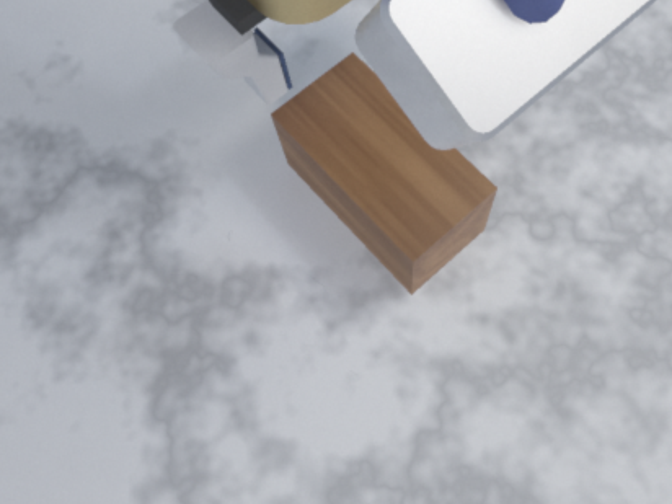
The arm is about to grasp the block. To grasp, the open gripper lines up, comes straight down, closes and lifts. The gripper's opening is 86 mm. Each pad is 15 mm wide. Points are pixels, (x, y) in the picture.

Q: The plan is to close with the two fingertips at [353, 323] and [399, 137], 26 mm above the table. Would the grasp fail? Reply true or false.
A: true
